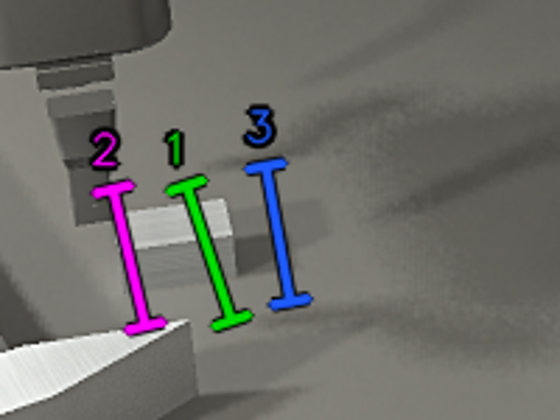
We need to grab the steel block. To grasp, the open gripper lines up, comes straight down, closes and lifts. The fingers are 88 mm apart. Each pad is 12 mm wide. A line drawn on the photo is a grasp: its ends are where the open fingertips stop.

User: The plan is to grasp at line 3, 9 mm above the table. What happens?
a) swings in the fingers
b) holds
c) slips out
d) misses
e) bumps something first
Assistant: d
